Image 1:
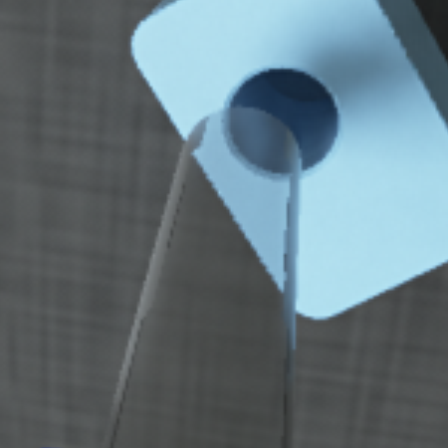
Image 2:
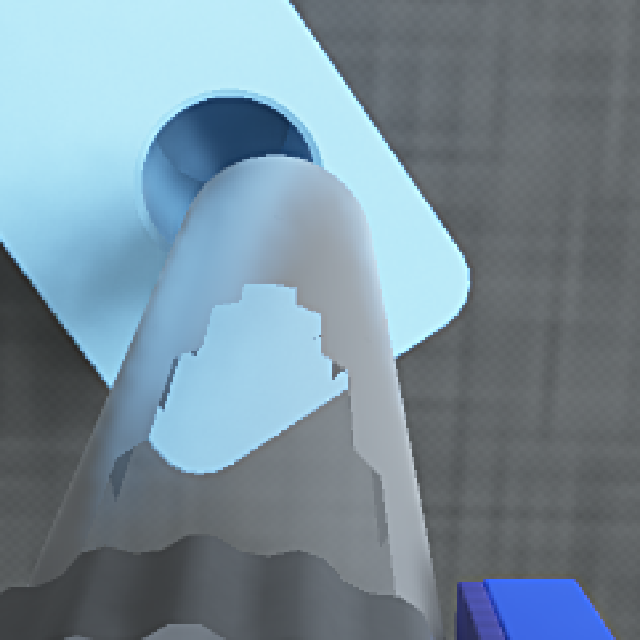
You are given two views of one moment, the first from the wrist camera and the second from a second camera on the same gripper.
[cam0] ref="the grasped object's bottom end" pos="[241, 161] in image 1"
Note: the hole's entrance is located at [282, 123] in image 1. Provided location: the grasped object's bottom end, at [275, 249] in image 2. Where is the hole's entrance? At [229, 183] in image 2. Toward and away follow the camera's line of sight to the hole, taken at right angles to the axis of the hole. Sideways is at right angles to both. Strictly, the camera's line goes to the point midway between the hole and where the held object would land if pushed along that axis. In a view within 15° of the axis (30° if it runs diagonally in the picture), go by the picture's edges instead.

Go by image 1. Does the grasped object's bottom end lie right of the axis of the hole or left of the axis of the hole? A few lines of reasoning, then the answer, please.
Tip at [241, 161], hole at [282, 123]
Gap along the axis ≈ 31.4 mm
Pushed straight in, it lands at [260, 114]
Its miss has a component of 23.5 px left
Scale that way ≈ 4.21 px/mm
Offset = 23.5 / 4.21 = 5.6 mm
Answer: Left

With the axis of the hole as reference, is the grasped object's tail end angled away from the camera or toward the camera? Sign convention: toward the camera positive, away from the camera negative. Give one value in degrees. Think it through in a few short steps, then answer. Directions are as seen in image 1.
Tip at [241, 161]
50 mm back along its center line: [223, 277]
If it were straight, that would be at [199, 265]
The difference has a component of 3.3 px away from the camera
At about 5.16 px/mm, that's 3.3 / 5.16 = 0.6 mm
Its tail end leans asin(0.6 / 50) = 1° that way, so its tip points toward the camera
Answer: -1

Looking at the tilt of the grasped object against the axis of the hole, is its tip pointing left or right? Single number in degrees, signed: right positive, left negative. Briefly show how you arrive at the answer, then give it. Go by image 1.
Tip at [241, 161]
50 mm back along its center line: [223, 277]
If it were straight, that would be at [199, 265]
The difference has a component of 26.4 px right
At about 5.84 px/mm, that's 26.4 / 5.84 = 4.5 mm
Its tail end leans asin(4.5 / 50) = 5° that way, so its tip points left
Answer: -5

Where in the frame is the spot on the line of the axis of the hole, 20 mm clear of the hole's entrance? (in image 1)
[272, 152]

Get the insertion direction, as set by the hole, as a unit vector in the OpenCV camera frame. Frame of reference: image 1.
[0.00, -0.42, 0.91]

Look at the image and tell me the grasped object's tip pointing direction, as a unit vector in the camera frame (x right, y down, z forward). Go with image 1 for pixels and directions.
[-0.08, -0.46, 0.89]

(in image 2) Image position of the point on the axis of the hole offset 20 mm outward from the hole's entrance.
[232, 215]

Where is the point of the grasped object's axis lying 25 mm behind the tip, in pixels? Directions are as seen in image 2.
[270, 299]

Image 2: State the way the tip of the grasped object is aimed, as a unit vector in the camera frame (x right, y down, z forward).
[0.08, -0.14, 0.99]

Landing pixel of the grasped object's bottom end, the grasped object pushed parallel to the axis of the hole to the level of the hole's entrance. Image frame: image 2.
[263, 195]
